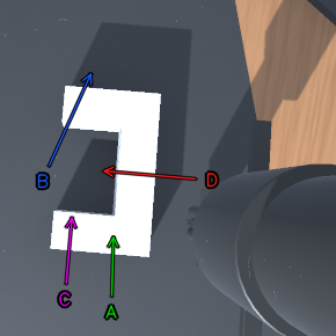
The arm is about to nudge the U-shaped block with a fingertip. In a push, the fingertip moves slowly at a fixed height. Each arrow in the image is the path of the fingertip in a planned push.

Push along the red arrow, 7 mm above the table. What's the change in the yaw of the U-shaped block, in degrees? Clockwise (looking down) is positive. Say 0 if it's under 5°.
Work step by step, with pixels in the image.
The push goes from (195, 178) to (104, 171).
In the image, it goes mostly left.
The center of mass is at (114, 171).
The push's line passes through the center of mass.
Pushing left, through the center of mass, slides it with almost no turn.
Answer: 0
